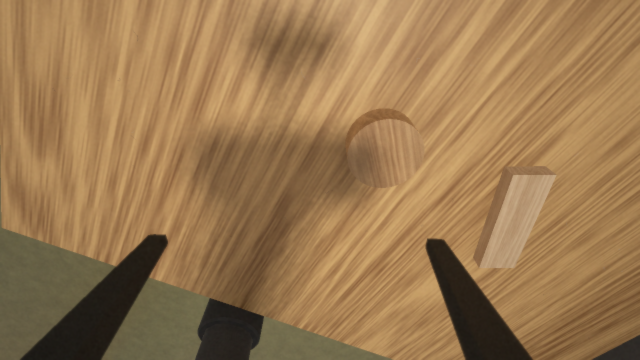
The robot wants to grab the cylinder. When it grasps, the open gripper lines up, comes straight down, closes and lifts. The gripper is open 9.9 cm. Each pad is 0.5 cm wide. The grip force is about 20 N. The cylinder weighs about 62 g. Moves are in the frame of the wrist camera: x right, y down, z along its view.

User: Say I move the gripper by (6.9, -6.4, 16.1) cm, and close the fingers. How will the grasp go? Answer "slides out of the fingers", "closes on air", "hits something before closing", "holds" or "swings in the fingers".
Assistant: holds

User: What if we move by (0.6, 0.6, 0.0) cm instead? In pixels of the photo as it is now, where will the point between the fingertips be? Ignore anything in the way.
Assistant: (312, 256)

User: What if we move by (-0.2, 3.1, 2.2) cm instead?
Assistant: (294, 298)
